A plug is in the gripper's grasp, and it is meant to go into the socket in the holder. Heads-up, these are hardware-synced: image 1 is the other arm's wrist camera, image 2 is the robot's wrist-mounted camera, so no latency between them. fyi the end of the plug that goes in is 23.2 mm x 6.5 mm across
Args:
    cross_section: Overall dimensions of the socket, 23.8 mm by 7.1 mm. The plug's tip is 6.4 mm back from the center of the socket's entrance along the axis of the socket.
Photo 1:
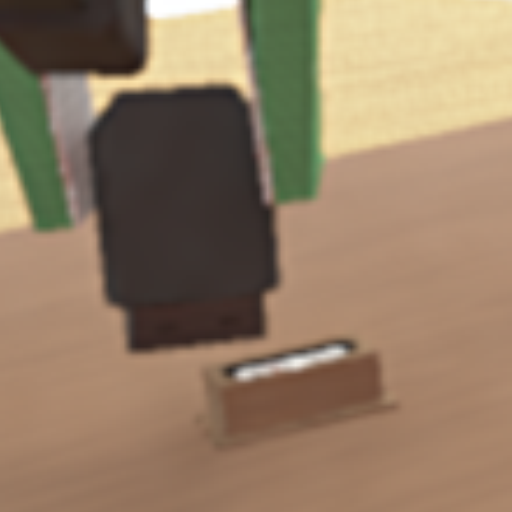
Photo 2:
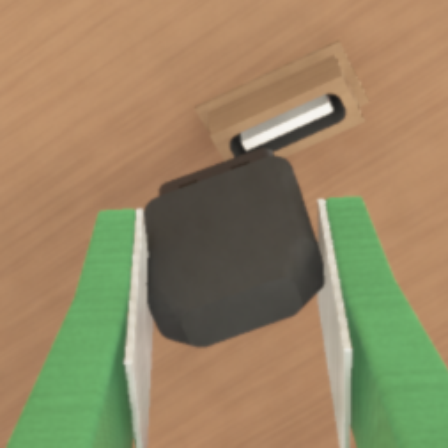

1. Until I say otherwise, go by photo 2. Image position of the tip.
(218, 178)
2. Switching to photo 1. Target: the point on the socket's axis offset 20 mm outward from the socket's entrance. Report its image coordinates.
(276, 245)
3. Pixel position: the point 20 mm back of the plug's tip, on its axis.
(186, 222)
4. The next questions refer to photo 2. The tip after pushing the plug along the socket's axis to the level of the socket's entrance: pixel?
(216, 160)
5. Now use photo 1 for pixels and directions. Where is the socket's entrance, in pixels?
(290, 358)
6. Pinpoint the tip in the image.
(197, 342)
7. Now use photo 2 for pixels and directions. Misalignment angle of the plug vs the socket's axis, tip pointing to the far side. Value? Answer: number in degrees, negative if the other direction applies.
+4
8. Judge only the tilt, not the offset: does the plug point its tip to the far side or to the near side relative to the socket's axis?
far side
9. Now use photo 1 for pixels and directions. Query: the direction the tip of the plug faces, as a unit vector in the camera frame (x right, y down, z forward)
[0.06, 0.96, 0.28]
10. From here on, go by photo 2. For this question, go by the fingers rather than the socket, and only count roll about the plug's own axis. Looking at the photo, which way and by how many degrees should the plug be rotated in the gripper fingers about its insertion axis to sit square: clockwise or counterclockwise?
clockwise, 16°
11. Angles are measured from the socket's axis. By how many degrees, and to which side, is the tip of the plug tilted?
3° to the left
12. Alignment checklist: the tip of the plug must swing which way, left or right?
right
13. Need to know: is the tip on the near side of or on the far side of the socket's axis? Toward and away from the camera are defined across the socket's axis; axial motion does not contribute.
far side
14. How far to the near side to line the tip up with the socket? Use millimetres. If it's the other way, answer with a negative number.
+4.7
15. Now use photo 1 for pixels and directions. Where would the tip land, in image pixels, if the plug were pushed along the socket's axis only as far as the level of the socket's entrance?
(202, 378)
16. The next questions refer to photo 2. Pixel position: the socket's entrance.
(287, 128)
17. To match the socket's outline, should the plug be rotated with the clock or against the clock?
against
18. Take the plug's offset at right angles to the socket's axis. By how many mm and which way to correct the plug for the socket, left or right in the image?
14.6 mm right
